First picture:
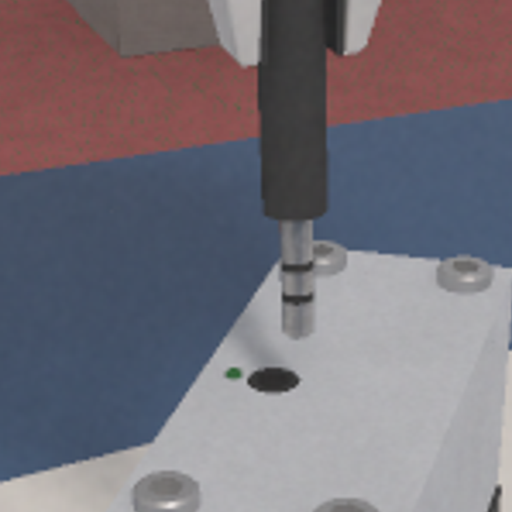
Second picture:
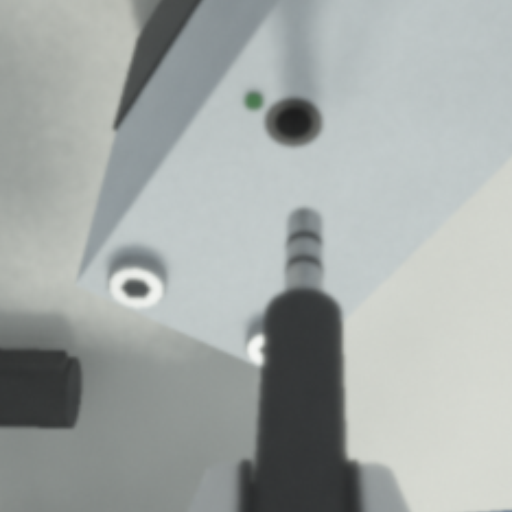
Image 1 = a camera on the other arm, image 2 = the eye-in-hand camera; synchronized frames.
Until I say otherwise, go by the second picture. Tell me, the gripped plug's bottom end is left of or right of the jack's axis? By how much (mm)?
1.1 mm right

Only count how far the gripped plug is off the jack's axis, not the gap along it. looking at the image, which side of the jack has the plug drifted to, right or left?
right

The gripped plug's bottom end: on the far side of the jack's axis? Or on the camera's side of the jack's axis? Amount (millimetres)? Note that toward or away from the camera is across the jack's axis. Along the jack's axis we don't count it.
5.7 mm to the far side

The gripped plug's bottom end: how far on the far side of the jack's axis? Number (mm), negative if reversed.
5.7

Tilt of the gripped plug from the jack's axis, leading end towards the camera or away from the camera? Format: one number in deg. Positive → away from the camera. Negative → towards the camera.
2
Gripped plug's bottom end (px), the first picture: (298, 334)
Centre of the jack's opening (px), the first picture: (273, 380)
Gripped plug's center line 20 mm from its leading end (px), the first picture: (293, 152)
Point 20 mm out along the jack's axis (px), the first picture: (271, 212)
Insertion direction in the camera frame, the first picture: [0.02, 0.80, 0.60]
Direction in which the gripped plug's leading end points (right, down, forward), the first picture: [0.04, 0.82, 0.57]
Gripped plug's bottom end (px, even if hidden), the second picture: (304, 218)
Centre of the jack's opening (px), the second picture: (293, 122)
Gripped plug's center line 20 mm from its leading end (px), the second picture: (302, 367)
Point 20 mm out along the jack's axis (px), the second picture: (292, 255)
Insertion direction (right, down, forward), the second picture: [0.00, -0.66, 0.75]
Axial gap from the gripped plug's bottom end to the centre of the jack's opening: 8.3 mm
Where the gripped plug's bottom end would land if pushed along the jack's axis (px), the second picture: (304, 168)
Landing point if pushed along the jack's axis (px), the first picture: (298, 402)

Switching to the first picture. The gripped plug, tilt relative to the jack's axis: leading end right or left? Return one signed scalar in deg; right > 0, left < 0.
1

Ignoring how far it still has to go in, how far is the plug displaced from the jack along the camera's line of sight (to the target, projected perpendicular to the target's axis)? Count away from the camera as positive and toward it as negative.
-5.1 mm

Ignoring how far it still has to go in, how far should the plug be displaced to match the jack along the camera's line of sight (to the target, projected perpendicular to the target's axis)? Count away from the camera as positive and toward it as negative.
+5.1 mm
